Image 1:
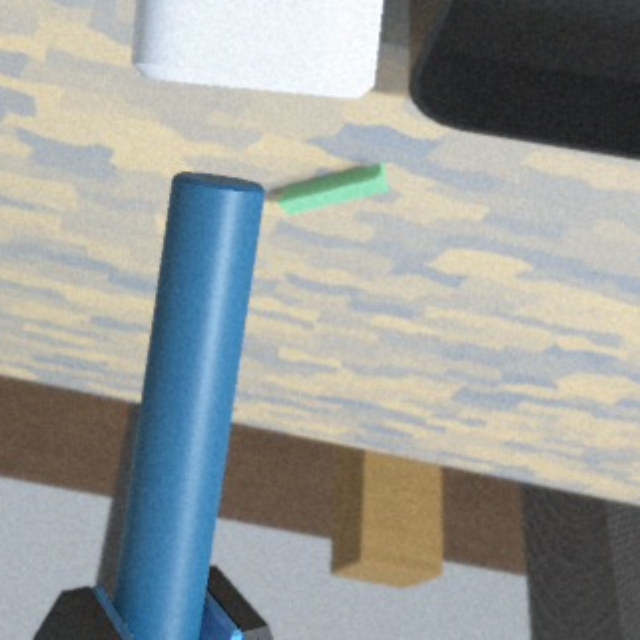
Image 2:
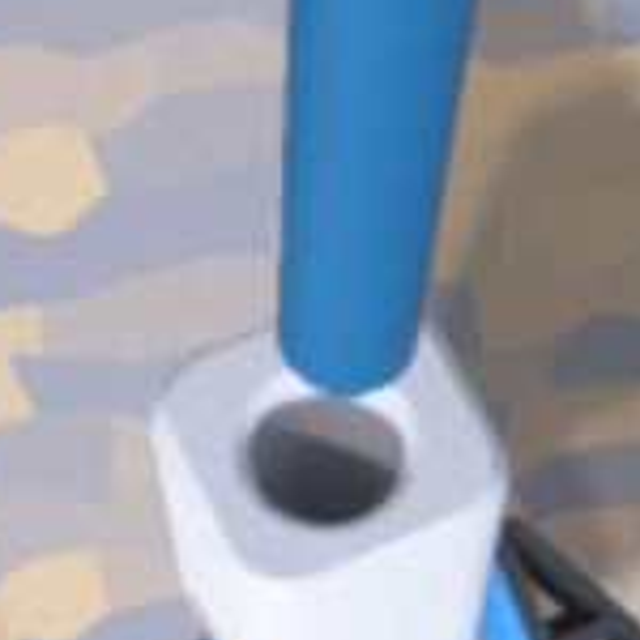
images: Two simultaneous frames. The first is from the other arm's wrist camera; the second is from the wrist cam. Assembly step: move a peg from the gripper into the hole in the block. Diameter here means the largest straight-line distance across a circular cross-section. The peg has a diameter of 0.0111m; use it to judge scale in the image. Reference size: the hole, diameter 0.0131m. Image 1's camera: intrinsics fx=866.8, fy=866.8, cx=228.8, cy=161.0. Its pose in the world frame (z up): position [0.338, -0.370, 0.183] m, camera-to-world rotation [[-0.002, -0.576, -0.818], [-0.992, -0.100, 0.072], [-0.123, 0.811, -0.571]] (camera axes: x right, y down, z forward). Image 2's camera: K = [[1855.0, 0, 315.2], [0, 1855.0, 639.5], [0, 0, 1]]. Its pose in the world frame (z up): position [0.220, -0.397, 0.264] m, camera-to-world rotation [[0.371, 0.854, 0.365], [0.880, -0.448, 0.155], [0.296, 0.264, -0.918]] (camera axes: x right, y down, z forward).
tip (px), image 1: (219, 178)
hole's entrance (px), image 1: (255, 88)
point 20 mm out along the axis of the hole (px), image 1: (239, 262)
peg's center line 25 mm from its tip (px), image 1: (189, 384)
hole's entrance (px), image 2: (326, 446)
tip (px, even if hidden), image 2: (346, 337)
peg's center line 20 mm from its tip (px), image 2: (362, 186)
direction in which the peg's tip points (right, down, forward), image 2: [-0.04, 0.36, 0.93]
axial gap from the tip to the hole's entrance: 10.9 mm
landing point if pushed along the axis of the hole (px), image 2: (346, 403)
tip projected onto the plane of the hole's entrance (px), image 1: (228, 85)
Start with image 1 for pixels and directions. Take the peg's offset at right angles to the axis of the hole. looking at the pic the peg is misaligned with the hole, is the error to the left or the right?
to the left
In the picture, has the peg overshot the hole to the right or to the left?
It has overshot to the left.
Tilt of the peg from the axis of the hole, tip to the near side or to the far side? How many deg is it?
1° to the far side
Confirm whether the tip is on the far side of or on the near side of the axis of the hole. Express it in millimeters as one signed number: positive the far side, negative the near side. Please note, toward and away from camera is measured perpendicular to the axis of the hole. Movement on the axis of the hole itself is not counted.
3.0
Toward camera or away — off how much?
3.0 mm away from the camera.
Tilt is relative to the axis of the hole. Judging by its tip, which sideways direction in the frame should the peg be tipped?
Left
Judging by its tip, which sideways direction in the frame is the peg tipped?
Right
